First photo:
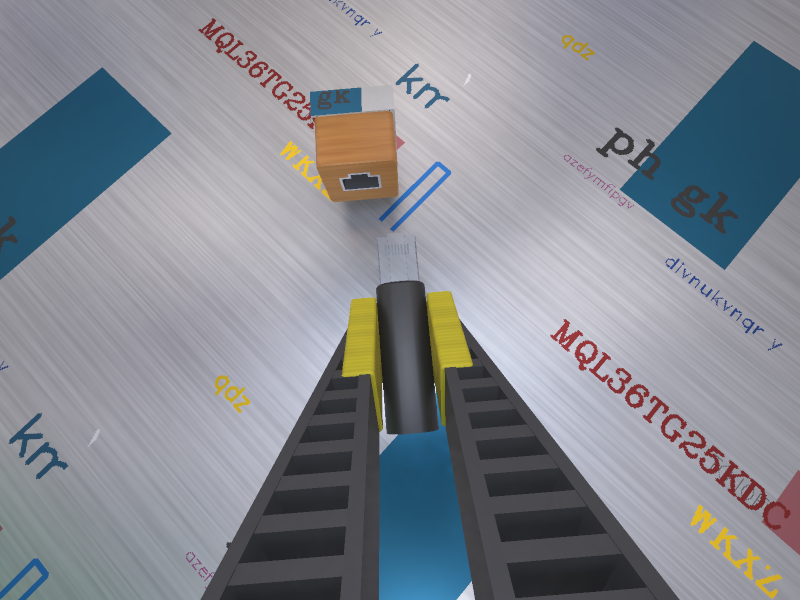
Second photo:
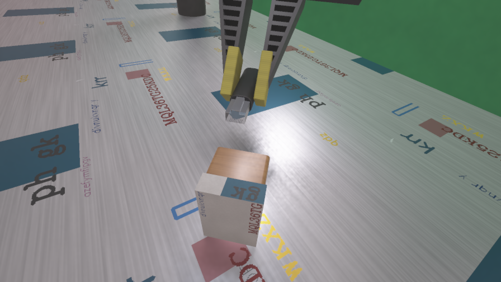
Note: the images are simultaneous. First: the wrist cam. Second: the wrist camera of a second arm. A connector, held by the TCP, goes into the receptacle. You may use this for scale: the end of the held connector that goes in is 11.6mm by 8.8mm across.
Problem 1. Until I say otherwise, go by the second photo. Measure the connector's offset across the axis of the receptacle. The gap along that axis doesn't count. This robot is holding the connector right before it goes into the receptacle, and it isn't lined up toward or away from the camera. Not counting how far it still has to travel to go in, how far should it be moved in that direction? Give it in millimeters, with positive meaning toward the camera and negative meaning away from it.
-8 mm
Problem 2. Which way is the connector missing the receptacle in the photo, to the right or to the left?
It's missing it to the left.
